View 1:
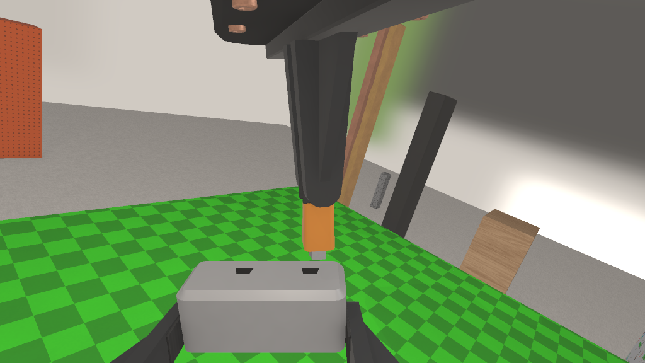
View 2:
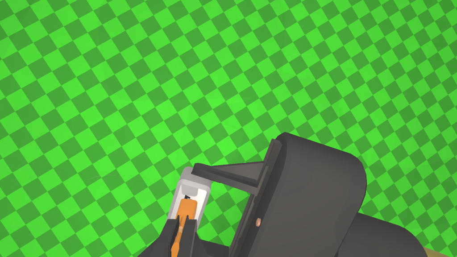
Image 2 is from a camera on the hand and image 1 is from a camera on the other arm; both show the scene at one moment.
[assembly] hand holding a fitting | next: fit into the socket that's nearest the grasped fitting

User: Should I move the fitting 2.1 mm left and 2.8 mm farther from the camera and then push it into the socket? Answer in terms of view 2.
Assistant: Not yet. Twist the fitting 8 degrees clockwise, as seen from its tail end. Then make that move, and push it straight in.
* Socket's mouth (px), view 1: (310, 270)
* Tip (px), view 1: (318, 257)
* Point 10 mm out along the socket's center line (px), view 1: (309, 245)
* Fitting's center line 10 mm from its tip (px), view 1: (318, 230)
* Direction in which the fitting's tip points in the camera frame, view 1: [0.00, 0.95, 0.30]
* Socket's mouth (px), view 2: (186, 199)
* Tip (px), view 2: (189, 202)
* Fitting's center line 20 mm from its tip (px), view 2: (183, 223)
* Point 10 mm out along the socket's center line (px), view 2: (184, 208)
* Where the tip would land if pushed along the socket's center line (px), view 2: (191, 196)
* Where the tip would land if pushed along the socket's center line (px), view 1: (318, 274)
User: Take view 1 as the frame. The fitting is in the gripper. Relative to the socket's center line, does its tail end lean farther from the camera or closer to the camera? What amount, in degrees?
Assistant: 0 degrees
